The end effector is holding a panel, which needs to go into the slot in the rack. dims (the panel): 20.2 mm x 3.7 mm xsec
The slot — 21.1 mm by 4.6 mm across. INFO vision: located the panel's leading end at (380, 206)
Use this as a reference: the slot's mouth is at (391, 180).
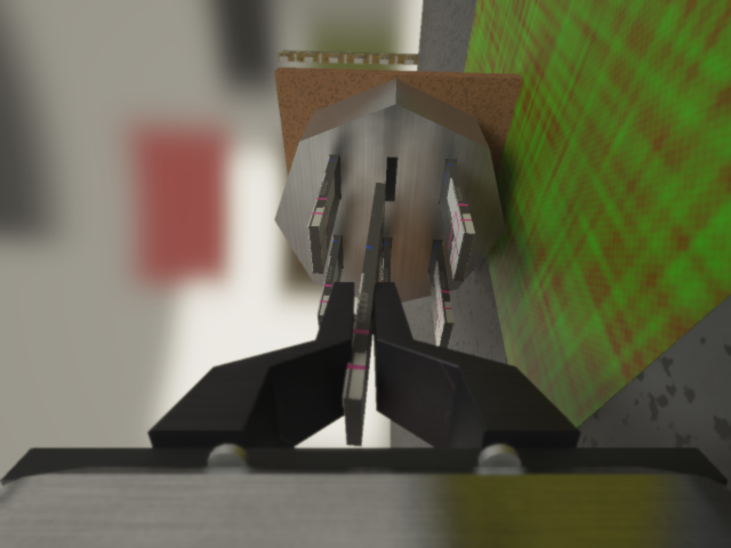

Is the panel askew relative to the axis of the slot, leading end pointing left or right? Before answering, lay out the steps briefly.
Leading end at (380, 206)
50 mm back along its center line: (368, 296)
If it were straight, that would be at (374, 296)
The difference has a component of 5.1 px left
At about 3.48 px/mm, that's 5.1 / 3.48 = 1.5 mm
Its rear end leans asin(1.5 / 50) = 2° that way, so its leading end points right
So: right
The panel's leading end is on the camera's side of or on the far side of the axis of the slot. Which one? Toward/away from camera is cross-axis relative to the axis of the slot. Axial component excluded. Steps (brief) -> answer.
Leading end at (380, 206), slot at (391, 180)
Gap along the axis ≈ 24.4 mm
Pushed straight in, it lands at (382, 177)
Its miss has a component of 2.1 px towards the camera
Scale that way ≈ 2.12 px/mm
Offset = 2.1 / 2.12 = 1.0 mm
So: camera's side
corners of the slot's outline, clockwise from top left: (386, 156), (397, 157), (394, 201), (384, 201)
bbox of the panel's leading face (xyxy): [374, 182, 385, 228]
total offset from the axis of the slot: 4.1 mm
